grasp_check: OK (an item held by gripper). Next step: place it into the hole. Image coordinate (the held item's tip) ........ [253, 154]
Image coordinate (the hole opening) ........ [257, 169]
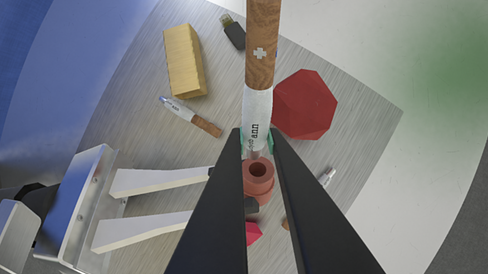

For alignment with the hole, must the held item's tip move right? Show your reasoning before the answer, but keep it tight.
Tip at [253, 154], hole at [257, 169]
Gap along the axis ≈ 7.4 mm
Pushed straight in, it lands at [252, 163]
Its miss has a component of 6.2 px left
Scale that way ≈ 2.0 px/mm
Offset = 6.2 / 2.0 = 3.1 mm
Answer: yes
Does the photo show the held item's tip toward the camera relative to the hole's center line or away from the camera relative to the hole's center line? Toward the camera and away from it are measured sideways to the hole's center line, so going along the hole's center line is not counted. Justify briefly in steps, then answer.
Tip at [253, 154], hole at [257, 169]
Gap along the axis ≈ 7.4 mm
Pushed straight in, it lands at [252, 163]
Its miss has a component of 5.5 px away from the camera
Scale that way ≈ 1.66 px/mm
Offset = 5.5 / 1.66 = 3.3 mm
Answer: away
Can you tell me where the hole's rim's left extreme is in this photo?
[248, 168]
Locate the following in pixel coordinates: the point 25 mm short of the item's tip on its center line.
[256, 118]
